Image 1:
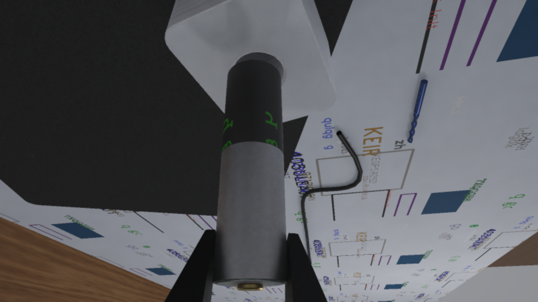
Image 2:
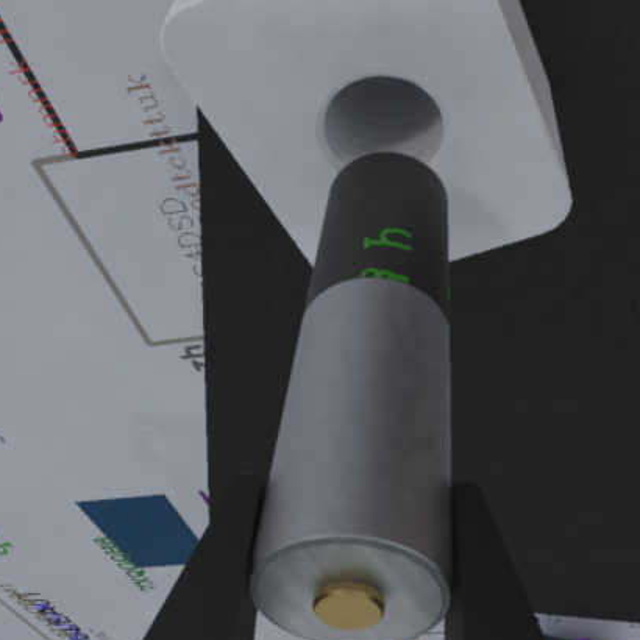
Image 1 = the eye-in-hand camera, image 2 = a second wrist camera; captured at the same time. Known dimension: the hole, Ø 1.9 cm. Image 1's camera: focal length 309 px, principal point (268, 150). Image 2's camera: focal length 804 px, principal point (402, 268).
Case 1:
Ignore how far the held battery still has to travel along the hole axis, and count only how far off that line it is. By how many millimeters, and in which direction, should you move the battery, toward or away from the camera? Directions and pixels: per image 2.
6 mm toward the camera
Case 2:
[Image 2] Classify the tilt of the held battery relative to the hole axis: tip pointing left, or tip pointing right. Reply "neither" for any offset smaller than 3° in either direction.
neither
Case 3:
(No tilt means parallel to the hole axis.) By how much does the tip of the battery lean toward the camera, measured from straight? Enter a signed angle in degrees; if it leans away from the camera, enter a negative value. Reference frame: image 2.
-6°
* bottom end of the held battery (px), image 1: (254, 78)
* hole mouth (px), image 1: (258, 74)
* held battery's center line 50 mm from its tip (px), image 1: (251, 223)
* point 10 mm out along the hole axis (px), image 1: (257, 94)
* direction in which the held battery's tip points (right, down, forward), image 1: [-0.01, -0.88, 0.47]
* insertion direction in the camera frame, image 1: [0.01, -0.82, 0.57]
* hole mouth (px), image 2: (383, 133)
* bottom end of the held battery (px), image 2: (388, 203)
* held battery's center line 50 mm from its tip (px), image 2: (362, 464)
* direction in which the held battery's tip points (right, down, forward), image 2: [0.04, -0.61, 0.79]
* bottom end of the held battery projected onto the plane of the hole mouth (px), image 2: (390, 167)
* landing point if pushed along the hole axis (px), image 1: (255, 60)
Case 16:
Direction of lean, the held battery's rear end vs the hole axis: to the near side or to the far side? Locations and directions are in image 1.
far side
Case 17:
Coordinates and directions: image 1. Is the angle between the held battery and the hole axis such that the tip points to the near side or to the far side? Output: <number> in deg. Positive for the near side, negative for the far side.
+6
